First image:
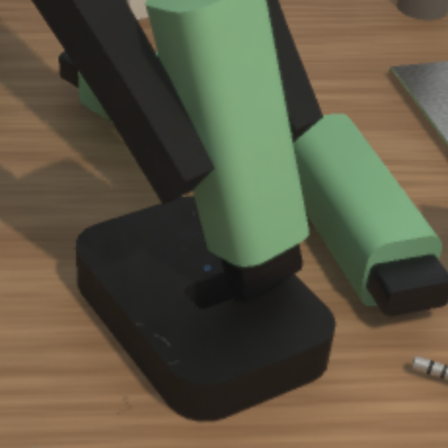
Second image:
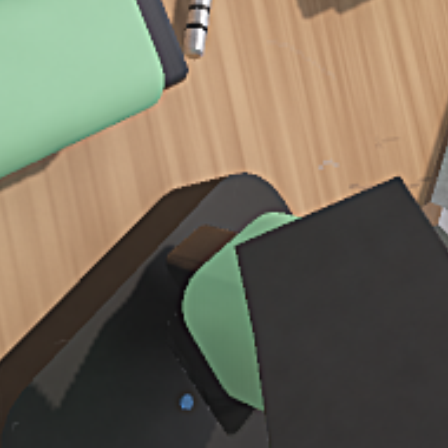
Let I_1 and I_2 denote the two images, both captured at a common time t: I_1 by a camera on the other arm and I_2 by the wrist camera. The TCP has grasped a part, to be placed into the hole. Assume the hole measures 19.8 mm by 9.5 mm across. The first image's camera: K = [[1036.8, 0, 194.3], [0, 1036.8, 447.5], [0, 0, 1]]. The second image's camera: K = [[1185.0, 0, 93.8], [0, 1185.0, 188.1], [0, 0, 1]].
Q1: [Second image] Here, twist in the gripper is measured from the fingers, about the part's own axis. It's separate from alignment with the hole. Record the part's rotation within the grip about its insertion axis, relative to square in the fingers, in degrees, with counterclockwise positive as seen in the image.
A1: +3°
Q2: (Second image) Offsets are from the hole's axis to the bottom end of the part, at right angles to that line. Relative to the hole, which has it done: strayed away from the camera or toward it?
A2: toward
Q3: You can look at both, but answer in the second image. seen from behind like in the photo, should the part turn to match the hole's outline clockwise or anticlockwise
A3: clockwise
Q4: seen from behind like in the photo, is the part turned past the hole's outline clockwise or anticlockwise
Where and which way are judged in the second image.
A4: anticlockwise
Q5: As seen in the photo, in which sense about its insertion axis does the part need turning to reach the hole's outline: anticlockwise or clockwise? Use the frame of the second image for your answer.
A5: clockwise
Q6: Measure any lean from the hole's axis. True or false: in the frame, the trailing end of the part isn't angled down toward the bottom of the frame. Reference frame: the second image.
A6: False
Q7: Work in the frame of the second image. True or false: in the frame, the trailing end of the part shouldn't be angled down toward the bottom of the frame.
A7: True
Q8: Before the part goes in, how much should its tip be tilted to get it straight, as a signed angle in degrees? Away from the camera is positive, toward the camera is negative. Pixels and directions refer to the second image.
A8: -10°
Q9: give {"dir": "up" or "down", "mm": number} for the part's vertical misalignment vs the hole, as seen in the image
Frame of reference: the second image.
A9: {"dir": "up", "mm": 10.7}
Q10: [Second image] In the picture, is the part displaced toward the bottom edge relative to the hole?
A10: No
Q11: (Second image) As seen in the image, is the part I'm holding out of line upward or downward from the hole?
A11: upward
